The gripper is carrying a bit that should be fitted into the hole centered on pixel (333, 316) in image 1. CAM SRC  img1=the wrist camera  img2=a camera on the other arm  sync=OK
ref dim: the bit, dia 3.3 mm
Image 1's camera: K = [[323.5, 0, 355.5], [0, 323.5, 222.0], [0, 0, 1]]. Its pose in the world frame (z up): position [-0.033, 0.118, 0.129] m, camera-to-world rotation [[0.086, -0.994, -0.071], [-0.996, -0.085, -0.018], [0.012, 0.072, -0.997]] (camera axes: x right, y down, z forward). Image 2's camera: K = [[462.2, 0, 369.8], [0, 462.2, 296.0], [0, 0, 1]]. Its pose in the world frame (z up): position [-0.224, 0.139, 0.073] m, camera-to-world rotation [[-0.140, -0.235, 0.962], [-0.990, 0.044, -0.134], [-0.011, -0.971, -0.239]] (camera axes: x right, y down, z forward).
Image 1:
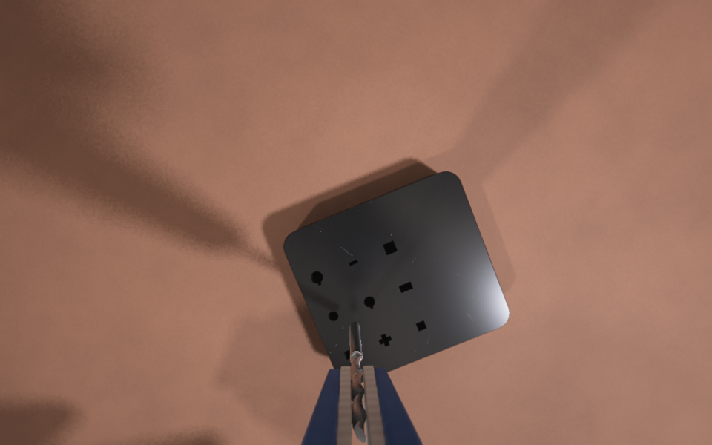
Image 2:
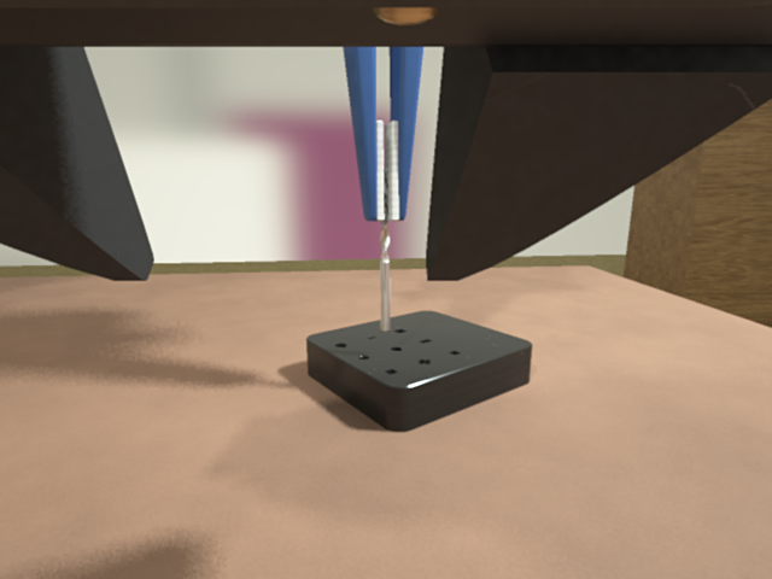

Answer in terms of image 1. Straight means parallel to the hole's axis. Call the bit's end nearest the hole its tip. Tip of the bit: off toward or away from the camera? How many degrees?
Away, 3°
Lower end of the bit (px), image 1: [354, 326]
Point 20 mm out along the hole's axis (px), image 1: [329, 340]
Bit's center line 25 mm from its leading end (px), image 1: [356, 359]
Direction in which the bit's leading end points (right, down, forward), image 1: [-0.02, -0.02, 1.00]
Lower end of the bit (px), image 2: [385, 330]
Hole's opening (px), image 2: [364, 357]
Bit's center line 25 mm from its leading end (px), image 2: [384, 258]
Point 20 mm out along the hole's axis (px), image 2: [363, 301]
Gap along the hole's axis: 9.0 mm
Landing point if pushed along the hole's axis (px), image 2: [385, 355]
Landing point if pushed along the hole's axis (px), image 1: [354, 316]
